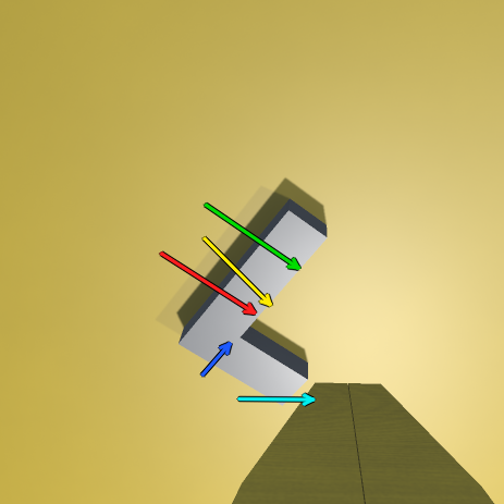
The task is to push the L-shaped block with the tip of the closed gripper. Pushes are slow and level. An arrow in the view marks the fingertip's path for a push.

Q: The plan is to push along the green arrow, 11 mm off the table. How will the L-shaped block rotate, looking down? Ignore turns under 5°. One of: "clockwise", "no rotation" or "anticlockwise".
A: clockwise
